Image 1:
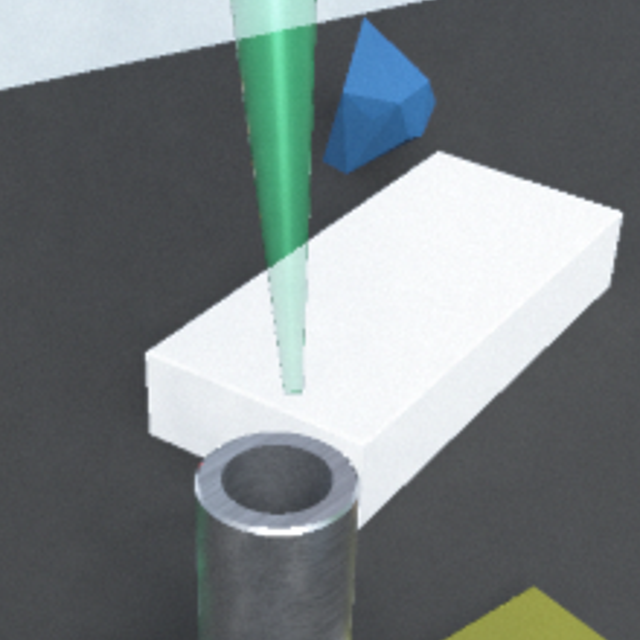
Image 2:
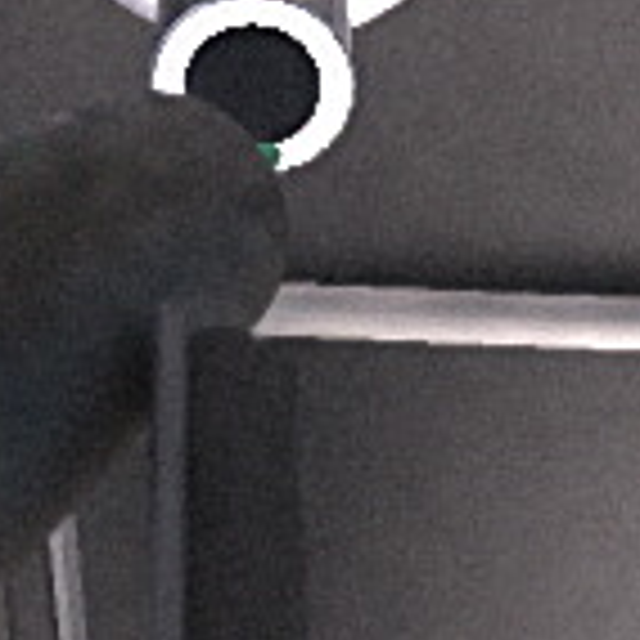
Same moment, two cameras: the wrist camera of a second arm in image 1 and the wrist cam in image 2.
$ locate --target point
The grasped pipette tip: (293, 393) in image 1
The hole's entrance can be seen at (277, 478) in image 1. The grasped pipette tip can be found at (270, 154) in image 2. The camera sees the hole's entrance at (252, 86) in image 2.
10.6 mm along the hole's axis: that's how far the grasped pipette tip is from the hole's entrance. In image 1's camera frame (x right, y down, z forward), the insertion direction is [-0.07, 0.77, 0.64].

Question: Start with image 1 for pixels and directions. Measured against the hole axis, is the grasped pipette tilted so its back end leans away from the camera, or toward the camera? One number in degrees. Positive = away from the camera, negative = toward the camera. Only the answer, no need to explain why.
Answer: 26
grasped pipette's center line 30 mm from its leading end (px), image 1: (276, 62)
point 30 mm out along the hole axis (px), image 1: (281, 206)
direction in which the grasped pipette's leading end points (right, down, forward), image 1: [0.03, 0.97, 0.24]
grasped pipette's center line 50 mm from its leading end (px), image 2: (138, 238)
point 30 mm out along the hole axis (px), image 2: (251, 301)
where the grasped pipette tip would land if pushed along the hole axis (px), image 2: (270, 85)
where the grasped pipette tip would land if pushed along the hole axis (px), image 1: (291, 480)
